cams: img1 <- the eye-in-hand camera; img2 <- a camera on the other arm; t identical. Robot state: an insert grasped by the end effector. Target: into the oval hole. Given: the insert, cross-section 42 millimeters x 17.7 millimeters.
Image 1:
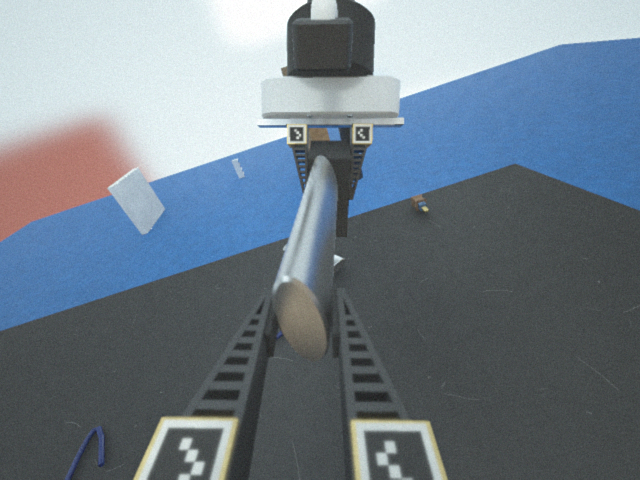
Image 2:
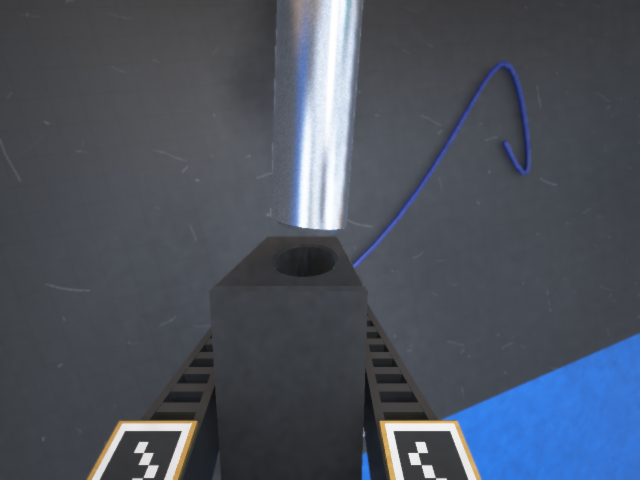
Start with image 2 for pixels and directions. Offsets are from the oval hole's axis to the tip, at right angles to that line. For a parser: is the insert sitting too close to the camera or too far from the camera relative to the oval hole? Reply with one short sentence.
It is too close to the camera.

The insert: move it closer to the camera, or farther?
Farther

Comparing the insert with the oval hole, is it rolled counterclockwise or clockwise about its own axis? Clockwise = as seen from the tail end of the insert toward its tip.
Counterclockwise

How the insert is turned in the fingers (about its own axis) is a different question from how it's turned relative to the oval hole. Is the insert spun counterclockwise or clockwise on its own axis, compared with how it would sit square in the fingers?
Counterclockwise

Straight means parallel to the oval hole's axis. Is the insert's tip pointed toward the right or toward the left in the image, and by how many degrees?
Toward the left, 3°

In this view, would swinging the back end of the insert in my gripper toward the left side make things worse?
No
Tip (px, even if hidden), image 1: (325, 181)
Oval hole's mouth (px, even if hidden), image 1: (325, 194)
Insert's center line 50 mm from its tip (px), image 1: (320, 209)
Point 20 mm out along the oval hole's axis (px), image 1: (325, 203)
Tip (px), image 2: (304, 223)
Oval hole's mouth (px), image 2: (305, 256)
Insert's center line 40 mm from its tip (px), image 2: (313, 57)
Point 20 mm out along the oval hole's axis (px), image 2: (305, 194)
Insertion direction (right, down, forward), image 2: [0.00, 0.99, 0.16]
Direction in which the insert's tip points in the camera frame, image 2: [-0.06, 0.99, 0.16]
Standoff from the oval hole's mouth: 12.5 mm
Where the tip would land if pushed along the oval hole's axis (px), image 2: (305, 269)
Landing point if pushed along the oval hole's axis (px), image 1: (325, 176)

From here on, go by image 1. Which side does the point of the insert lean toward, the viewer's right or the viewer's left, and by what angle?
The viewer's right, 3°
